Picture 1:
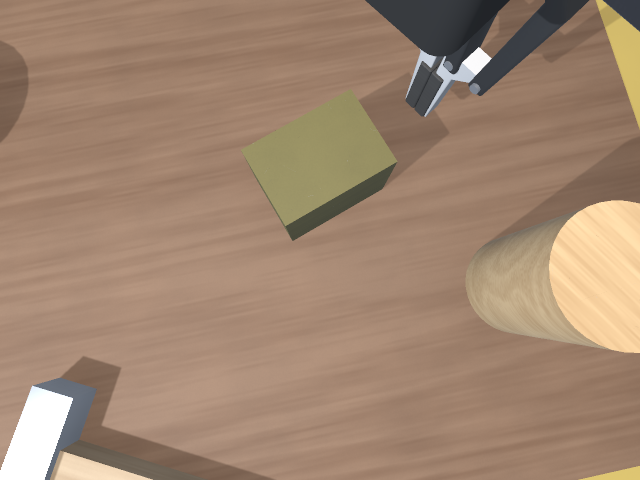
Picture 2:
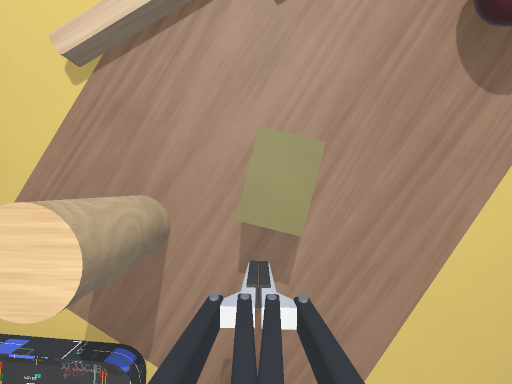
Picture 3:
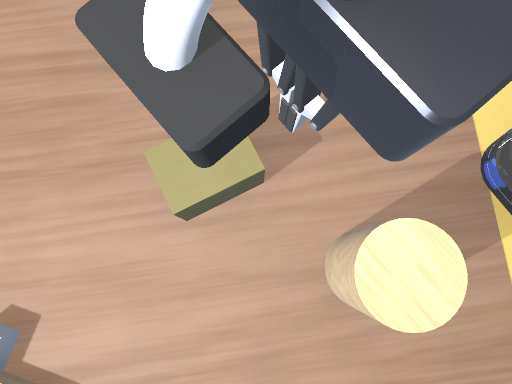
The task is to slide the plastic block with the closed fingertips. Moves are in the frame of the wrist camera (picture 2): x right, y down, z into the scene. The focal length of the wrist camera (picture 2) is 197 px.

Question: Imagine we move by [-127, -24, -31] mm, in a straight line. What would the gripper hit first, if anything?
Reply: The cylinder

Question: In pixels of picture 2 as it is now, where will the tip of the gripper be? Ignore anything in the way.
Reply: [47, 250]
